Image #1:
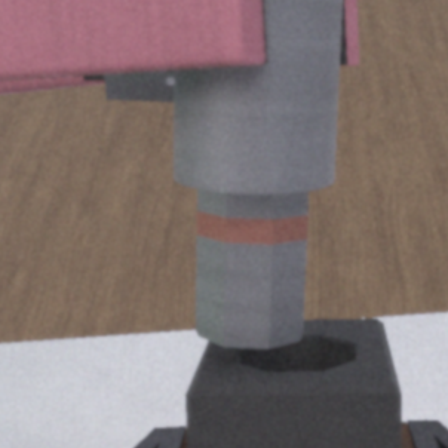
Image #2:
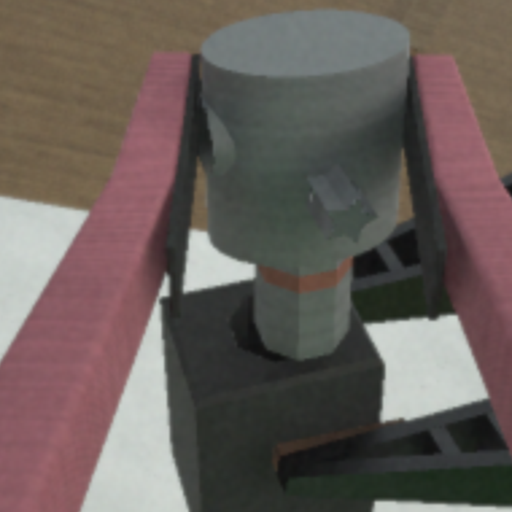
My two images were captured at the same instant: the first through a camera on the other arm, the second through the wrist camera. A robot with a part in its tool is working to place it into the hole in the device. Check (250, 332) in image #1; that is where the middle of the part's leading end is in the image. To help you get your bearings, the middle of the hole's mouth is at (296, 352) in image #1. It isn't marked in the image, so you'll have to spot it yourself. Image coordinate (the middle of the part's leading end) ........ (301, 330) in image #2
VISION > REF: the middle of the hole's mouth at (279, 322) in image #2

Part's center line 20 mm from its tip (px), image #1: (254, 174)
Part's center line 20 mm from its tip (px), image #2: (303, 222)
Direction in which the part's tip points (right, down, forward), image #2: [0.00, 0.86, 0.50]
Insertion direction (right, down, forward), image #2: [0.00, 0.83, 0.56]
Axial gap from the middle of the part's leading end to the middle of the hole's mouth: 3.2 mm
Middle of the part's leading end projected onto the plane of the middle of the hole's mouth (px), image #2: (301, 345)
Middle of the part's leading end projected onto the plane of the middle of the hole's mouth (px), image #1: (251, 356)
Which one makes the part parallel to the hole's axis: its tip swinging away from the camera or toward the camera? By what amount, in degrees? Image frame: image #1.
Toward, 1 deg
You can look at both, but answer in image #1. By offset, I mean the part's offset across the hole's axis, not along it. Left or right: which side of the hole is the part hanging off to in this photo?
left
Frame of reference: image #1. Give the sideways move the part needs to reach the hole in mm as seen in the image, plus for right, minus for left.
+5.7 mm
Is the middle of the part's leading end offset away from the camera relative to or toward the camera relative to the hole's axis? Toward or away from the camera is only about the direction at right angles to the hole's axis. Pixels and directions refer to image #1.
Toward
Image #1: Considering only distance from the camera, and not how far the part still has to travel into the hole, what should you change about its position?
Move it farther from the camera
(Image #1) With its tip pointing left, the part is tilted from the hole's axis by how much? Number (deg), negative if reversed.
3
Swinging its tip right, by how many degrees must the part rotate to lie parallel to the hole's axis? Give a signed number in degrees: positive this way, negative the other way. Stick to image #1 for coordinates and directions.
3
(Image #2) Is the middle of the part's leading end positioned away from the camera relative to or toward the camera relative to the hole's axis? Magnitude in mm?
Toward, 4.8 mm
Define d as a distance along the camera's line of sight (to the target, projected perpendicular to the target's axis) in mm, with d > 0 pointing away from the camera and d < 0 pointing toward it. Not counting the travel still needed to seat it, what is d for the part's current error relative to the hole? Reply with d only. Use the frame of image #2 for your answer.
-4.8
